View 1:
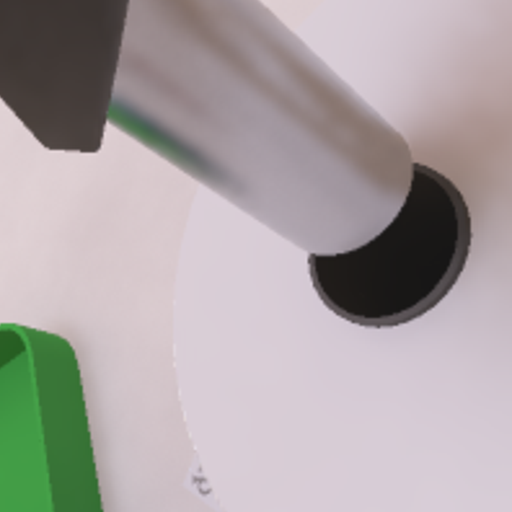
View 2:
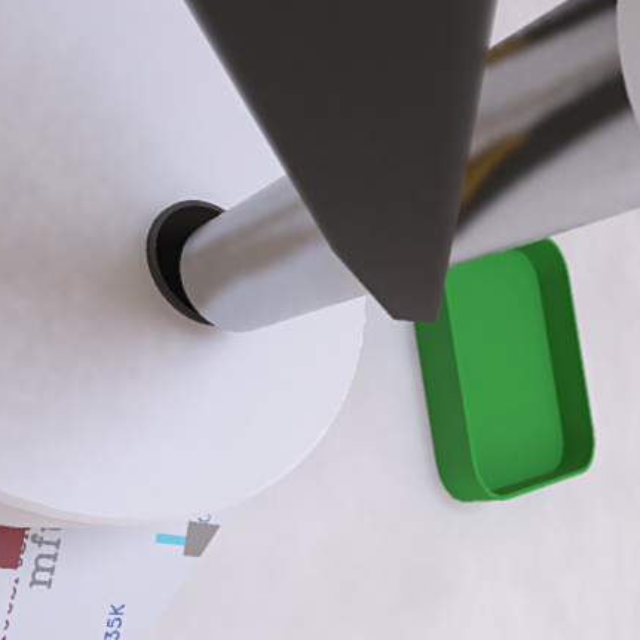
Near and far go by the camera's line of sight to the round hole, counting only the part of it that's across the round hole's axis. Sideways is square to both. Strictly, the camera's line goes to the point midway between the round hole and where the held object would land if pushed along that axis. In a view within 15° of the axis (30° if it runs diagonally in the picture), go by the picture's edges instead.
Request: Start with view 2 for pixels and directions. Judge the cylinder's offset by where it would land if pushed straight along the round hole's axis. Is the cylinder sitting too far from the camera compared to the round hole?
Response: No

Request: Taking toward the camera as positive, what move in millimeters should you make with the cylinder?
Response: -5 mm

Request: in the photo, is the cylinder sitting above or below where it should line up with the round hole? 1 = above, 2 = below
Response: 2

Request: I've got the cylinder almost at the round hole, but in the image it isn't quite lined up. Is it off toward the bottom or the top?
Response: bottom

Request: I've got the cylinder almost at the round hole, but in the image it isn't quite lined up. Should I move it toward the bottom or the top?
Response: top

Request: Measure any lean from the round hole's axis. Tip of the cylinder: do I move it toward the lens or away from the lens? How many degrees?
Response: Toward the lens, 6°

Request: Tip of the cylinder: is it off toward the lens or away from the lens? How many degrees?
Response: Away from the lens, 6°
